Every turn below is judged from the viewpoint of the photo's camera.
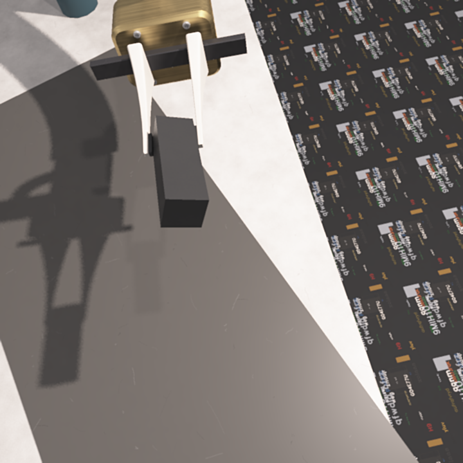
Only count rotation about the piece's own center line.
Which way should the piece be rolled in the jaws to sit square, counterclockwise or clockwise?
Counterclockwise
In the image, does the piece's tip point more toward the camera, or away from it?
Toward
